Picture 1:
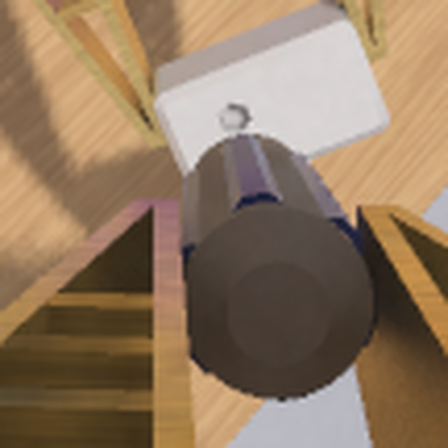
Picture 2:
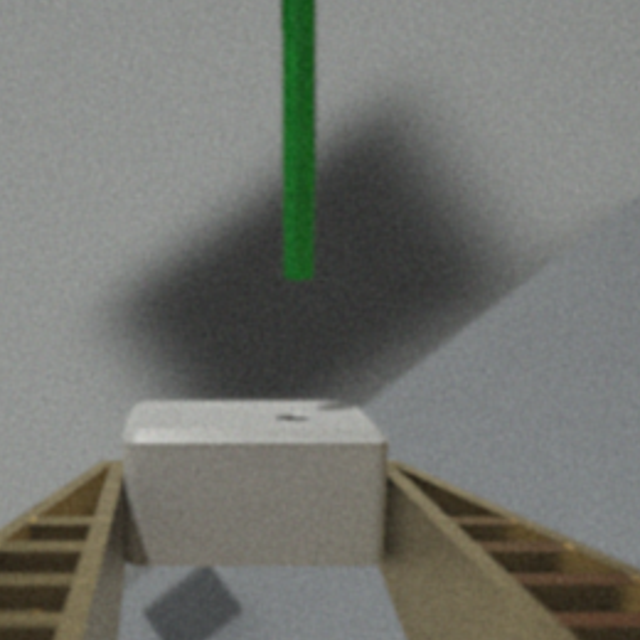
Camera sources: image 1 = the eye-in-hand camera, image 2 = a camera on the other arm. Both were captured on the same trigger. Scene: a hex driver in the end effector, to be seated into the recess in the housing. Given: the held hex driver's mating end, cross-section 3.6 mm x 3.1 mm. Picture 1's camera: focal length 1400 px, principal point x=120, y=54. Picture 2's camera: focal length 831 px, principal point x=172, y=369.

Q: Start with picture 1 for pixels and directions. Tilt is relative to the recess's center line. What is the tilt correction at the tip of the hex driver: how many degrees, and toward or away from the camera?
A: 13° toward the camera
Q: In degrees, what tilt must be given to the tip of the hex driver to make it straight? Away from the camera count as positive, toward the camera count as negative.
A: -13°
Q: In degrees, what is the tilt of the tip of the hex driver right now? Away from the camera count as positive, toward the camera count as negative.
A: +13°
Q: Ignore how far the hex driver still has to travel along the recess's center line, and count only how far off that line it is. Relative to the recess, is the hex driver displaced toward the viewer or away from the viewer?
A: Toward the viewer
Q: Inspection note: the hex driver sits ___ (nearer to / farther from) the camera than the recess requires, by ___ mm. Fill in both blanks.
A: Nearer to, 1 mm
